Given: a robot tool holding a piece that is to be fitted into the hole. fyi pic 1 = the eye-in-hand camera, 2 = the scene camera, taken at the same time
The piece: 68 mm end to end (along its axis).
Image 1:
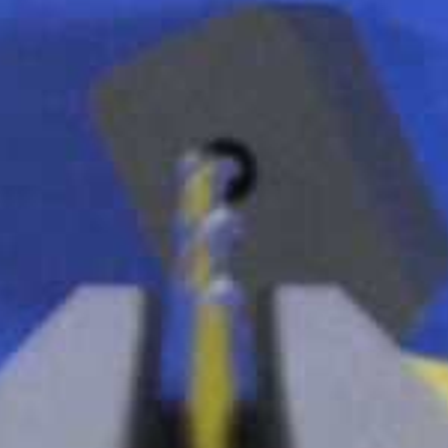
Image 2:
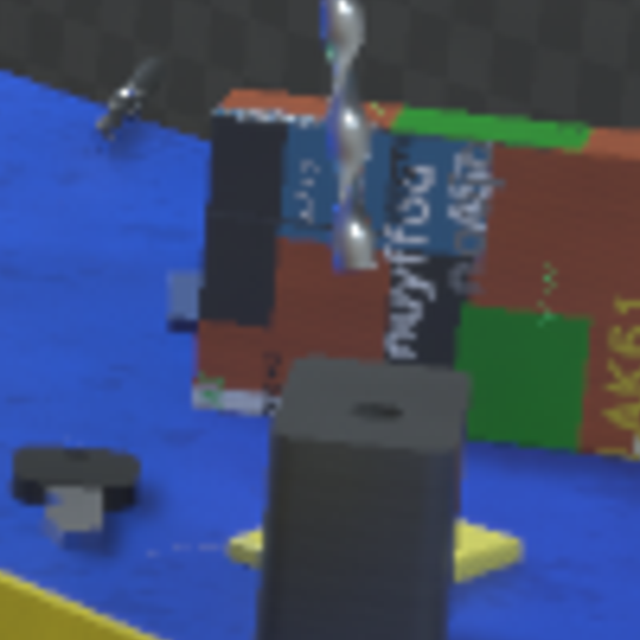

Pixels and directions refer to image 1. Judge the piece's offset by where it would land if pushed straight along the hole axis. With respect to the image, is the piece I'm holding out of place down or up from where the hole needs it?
up
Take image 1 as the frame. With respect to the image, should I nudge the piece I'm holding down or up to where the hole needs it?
down
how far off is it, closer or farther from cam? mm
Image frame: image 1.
closer, 4.4 mm
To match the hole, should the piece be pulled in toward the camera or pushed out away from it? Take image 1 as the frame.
Pushed out
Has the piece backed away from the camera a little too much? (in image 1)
No
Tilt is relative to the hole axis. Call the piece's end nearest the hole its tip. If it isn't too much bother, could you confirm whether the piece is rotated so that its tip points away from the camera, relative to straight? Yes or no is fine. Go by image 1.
Yes
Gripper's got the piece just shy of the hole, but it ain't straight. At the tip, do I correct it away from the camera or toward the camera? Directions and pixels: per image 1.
Toward
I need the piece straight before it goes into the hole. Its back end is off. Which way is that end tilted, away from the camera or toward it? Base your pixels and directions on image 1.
Toward the camera.
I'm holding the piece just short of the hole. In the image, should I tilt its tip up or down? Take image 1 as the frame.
Down
